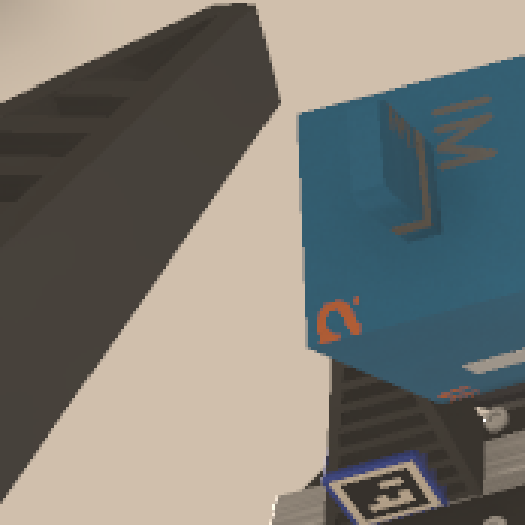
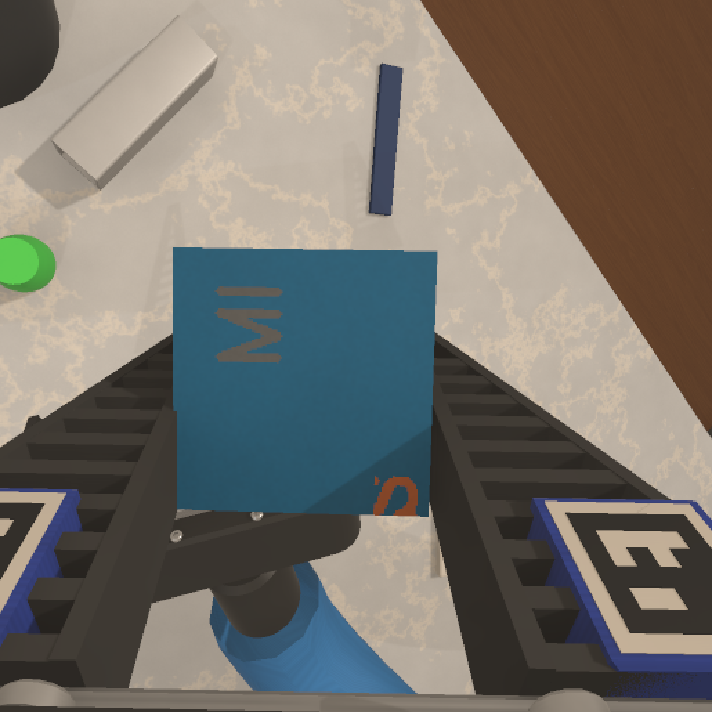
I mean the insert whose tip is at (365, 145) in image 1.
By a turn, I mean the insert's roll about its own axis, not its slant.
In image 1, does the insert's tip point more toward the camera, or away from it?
Toward
